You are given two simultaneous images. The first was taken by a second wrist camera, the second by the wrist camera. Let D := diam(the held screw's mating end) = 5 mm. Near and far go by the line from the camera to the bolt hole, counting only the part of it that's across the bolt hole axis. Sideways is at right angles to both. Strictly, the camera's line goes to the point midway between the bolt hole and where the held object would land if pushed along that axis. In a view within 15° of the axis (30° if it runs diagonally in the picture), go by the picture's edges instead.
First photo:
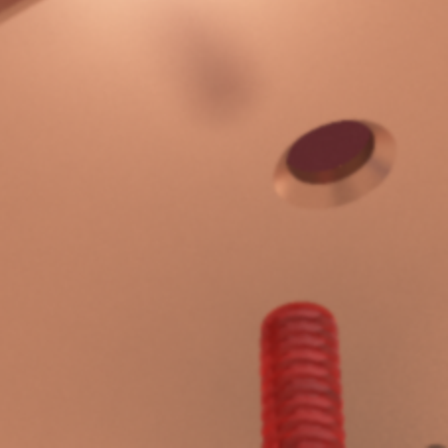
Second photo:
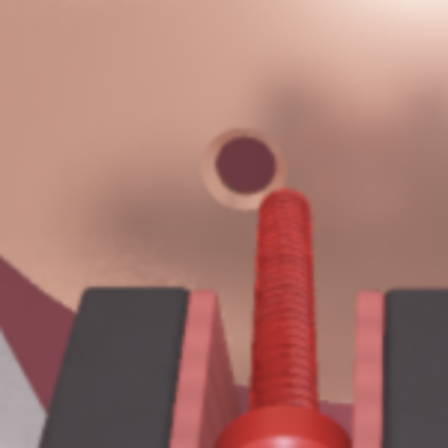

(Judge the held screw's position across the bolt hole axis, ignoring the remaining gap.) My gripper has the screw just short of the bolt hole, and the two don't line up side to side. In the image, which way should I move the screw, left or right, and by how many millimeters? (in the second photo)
Left, 5 mm

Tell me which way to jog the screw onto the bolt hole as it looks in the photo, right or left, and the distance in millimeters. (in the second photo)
Left, 5 millimeters

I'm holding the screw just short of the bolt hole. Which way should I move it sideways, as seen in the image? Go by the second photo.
Left.

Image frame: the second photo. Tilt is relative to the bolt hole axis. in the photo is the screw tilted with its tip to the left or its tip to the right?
left

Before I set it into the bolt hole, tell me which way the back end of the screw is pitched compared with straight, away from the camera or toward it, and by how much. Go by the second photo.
Away from the camera by 7°
